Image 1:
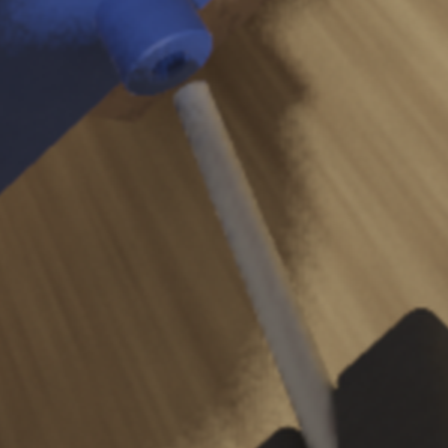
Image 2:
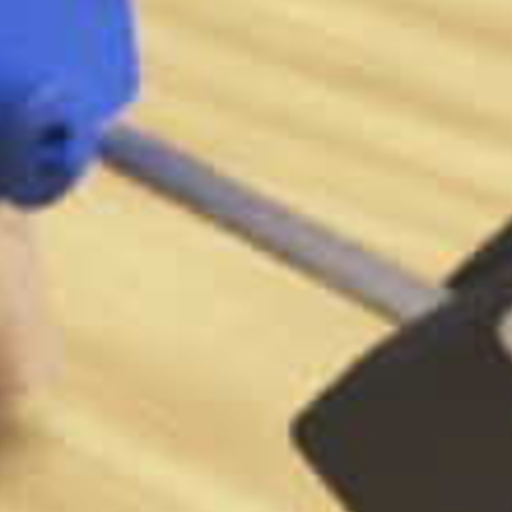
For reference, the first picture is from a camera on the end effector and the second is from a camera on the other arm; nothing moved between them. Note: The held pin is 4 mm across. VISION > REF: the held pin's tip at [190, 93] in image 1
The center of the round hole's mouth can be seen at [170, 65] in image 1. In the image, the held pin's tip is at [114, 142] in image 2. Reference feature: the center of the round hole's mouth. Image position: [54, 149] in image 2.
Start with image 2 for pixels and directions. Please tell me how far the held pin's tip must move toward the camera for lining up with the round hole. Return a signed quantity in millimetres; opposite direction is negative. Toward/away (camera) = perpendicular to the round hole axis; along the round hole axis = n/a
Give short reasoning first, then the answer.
Image 2: leading end at [114, 142], round hole at [54, 149]
Image 1: leading end at [190, 93], round hole at [170, 65]
Let g be the gap along the axis, d the offset away from image 2's camera, and s the offset downward in image 2
s ≈ -2.6 mm
In image 2 it looks 3.9 mm out along the axis: 0.8 g + 0.6 d + 0.01 s = 3.9
In image 1 it looks 0.5 mm across the axis (right is positive): 0.9 d - 0.45 s = 0.5
Solving: g = 5.5 mm, d = -0.7 mm
=> -0.7
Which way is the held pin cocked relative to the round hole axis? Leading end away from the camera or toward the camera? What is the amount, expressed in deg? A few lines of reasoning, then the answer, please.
Leading end at [114, 142]
30 mm back along its center line: [405, 300]
If it were straight, that would be at [426, 302]
The difference has a component of 18.2 px toward the camera
At about 6.48 px/mm, that's 18.2 / 6.48 = 2.8 mm
Its rear end leans asin(2.8 / 30) = 5° that way, so its leading end points away from the camera
=> 5° away
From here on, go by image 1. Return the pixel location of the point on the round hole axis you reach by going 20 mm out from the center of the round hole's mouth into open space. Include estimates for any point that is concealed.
[253, 222]
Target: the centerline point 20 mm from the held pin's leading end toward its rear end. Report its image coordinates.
[263, 273]
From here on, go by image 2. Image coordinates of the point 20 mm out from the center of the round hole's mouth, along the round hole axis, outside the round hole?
[245, 249]
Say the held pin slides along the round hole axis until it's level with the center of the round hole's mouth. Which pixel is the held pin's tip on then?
[64, 117]
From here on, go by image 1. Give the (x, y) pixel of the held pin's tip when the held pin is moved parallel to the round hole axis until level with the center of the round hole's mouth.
[169, 53]
